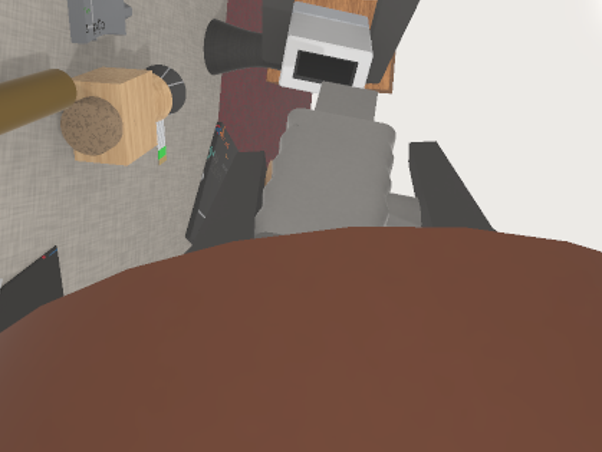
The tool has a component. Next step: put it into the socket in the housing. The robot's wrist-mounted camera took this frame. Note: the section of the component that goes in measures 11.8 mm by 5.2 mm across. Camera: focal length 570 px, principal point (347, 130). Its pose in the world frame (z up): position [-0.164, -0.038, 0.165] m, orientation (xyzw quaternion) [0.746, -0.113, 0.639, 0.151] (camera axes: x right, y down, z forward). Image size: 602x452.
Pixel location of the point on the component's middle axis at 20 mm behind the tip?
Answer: (335, 158)

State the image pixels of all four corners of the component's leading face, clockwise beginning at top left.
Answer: (323, 81), (376, 91), (372, 109), (321, 100)

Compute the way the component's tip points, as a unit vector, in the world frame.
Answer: [0.95, 0.30, -0.04]

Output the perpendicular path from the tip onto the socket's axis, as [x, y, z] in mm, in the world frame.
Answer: [-1.1, 1.3, -5.0]

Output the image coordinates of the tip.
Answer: (348, 95)

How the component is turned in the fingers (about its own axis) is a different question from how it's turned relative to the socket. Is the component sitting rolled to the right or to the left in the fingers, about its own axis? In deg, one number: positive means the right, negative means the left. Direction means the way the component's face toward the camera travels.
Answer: +10

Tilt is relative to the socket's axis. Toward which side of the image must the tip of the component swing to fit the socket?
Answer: Left

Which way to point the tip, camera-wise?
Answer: Away from the camera.

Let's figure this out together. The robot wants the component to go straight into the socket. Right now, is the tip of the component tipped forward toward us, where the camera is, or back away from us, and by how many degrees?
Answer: Forward toward us, 8 degrees.

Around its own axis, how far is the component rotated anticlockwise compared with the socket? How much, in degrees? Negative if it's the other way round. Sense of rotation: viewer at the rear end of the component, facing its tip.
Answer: +5

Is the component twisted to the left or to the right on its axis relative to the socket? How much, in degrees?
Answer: 5° left

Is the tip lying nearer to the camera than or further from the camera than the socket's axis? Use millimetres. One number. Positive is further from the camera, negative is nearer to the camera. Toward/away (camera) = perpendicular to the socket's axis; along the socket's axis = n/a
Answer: +1

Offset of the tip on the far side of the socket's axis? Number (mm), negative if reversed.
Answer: +1

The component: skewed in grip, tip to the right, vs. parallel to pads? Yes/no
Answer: yes

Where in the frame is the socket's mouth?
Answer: (325, 70)

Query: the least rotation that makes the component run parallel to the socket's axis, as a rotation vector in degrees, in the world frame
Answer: [-3, 8, -8]

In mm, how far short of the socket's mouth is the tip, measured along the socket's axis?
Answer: 9 mm

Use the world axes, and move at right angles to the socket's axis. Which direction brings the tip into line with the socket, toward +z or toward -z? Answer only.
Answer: -z

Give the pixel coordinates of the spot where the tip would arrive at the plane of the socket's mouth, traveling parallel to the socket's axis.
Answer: (347, 76)

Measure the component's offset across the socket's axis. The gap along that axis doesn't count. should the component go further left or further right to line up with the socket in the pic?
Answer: further left

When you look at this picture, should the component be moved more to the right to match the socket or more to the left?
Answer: left
